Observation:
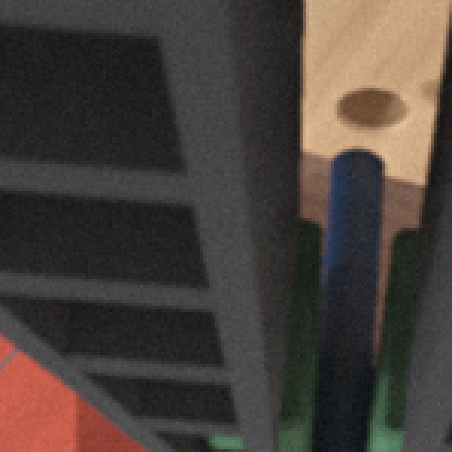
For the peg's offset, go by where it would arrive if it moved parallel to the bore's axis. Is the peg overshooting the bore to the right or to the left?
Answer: left
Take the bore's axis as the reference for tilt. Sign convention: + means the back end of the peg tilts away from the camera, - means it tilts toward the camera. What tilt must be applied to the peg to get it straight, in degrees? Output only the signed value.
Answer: +1.7
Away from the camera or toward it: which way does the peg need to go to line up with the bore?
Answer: away
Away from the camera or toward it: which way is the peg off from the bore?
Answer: toward
